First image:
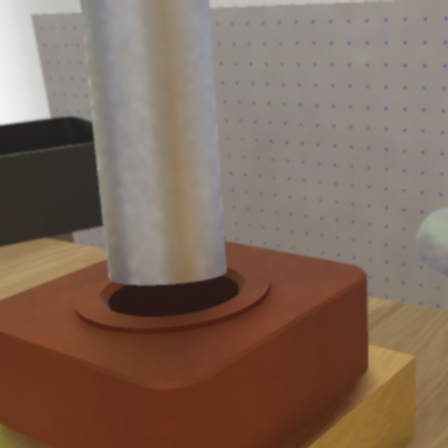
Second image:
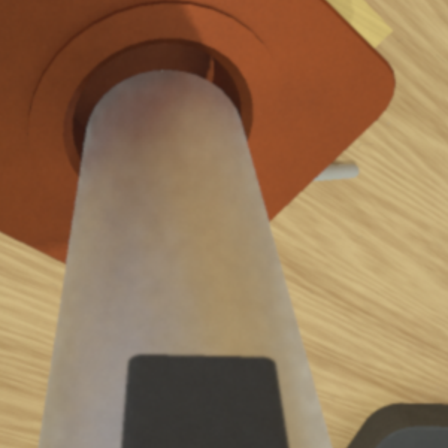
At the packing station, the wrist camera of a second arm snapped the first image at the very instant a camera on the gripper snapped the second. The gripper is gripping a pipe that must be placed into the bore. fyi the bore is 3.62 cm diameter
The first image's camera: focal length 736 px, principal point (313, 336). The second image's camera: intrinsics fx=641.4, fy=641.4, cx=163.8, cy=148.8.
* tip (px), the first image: (168, 274)
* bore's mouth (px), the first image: (173, 287)
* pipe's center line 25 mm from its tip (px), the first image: (160, 181)
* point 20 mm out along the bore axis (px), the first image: (163, 217)
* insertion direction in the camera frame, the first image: [0.04, 0.90, 0.43]
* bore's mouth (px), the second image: (160, 128)
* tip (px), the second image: (164, 142)
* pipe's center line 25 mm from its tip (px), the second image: (169, 216)
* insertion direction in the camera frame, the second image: [-0.21, -0.53, 0.82]
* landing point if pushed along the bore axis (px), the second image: (160, 132)
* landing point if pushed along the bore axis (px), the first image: (170, 288)
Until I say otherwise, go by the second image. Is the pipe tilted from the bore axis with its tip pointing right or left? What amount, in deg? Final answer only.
right, 9 deg
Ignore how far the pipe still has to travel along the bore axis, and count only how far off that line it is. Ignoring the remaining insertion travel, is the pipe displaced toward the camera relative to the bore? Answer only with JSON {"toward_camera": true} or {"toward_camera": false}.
{"toward_camera": false}
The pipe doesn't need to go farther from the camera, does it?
No, it doesn't.
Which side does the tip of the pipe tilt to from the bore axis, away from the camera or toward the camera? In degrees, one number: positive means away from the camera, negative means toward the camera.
5
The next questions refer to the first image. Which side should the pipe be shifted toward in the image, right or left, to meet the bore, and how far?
Right, 0.8 mm
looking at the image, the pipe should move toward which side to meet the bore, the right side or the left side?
the right side
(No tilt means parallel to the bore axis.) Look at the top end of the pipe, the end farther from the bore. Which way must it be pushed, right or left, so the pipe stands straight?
Left
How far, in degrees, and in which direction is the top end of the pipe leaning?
3° to the right
